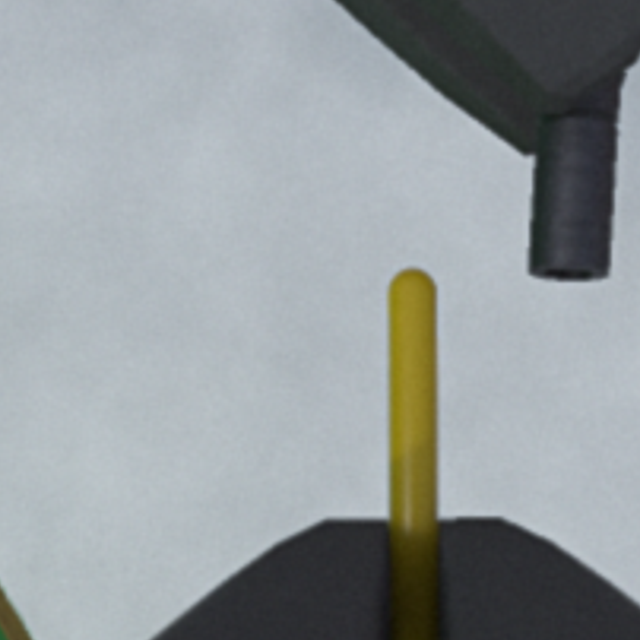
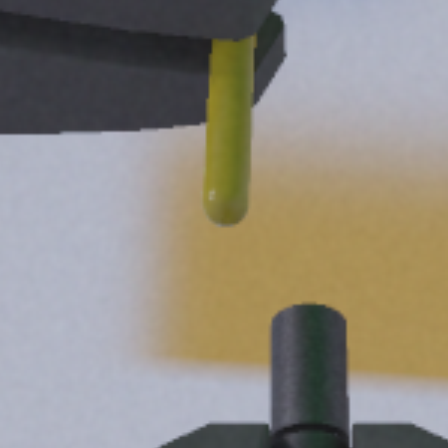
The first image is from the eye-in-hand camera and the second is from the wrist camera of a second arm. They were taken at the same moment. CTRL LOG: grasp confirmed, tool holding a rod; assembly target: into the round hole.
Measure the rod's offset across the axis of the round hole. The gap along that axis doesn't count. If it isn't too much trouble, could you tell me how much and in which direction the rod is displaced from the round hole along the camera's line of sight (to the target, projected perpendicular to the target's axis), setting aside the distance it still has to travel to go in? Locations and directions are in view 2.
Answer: 18 mm toward the camera
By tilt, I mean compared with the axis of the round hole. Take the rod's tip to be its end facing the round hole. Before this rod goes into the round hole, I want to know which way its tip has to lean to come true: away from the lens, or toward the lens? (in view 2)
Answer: Away from the lens
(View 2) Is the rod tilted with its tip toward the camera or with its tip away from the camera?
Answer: It's tilted 4° with its tip toward the camera.
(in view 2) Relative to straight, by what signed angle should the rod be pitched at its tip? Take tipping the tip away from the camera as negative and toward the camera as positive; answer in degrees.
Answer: -4°
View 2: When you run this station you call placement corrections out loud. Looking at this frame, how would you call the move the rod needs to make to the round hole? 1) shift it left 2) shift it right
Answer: 2
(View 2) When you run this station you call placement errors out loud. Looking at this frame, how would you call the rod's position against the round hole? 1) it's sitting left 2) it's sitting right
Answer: 1
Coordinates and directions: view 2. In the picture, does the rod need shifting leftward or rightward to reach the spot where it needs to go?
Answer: It needs shifting rightward.
